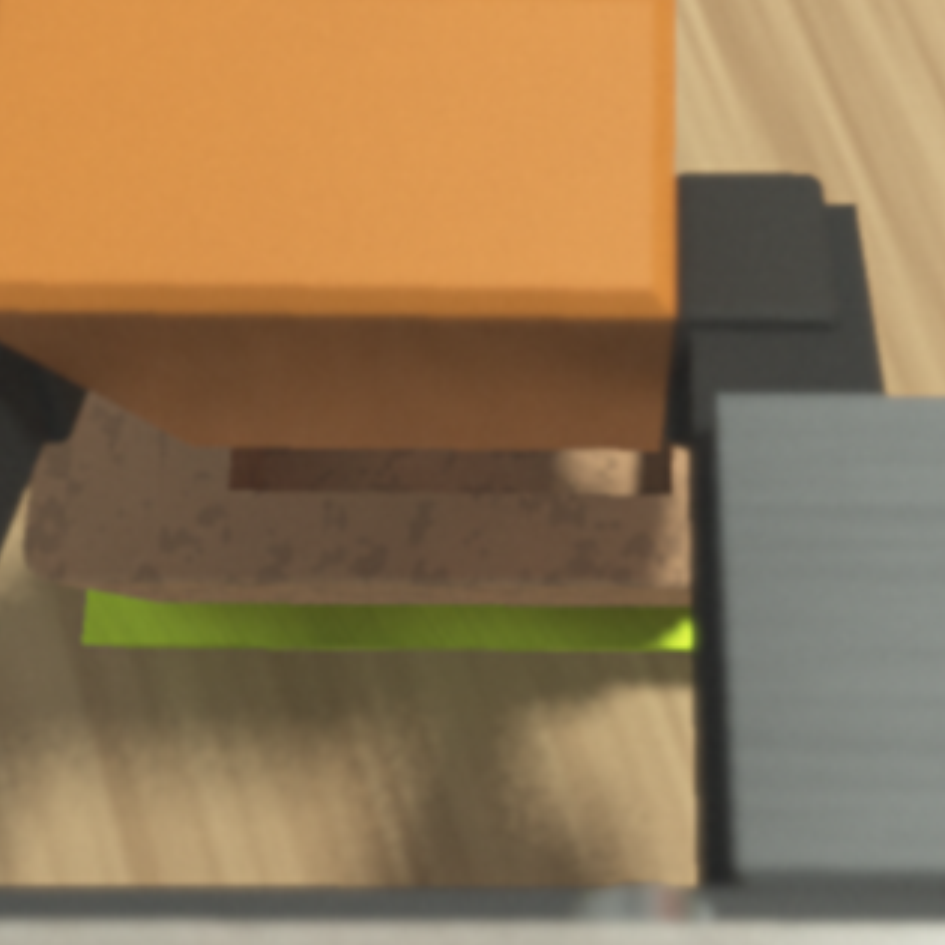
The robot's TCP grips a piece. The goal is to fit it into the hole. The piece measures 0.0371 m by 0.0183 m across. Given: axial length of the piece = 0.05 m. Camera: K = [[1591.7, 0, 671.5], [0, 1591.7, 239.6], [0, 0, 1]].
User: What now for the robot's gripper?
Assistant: It's lined up and straight, so slide it straight in.

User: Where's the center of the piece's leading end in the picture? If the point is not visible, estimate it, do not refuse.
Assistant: (433, 339)

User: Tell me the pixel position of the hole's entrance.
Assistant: (456, 376)

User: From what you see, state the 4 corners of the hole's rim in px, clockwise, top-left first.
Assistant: (246, 261), (674, 266), (673, 494), (227, 490)

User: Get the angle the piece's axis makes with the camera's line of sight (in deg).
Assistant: 14°

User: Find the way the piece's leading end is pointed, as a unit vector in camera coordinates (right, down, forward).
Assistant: [-0.02, 0.27, 0.96]

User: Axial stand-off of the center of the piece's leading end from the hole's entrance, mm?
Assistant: Hard to tell from nearly end-on: about 5 to 21 mm. A look from the side would settle it.

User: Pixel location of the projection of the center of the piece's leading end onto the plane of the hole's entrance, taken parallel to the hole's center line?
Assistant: (454, 377)
